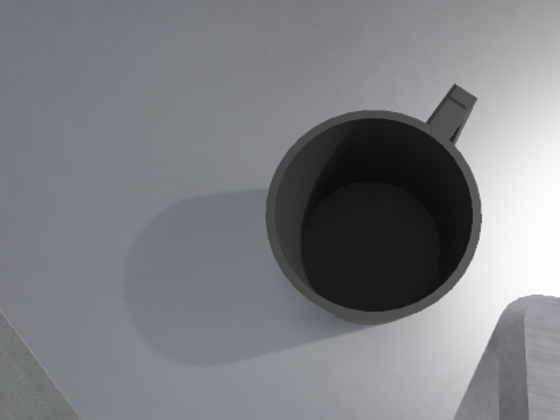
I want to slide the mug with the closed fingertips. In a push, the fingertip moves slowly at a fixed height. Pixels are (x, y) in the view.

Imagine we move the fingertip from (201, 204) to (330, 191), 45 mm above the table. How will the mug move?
It slides, and turns clockwise by about 10° (seen from above).
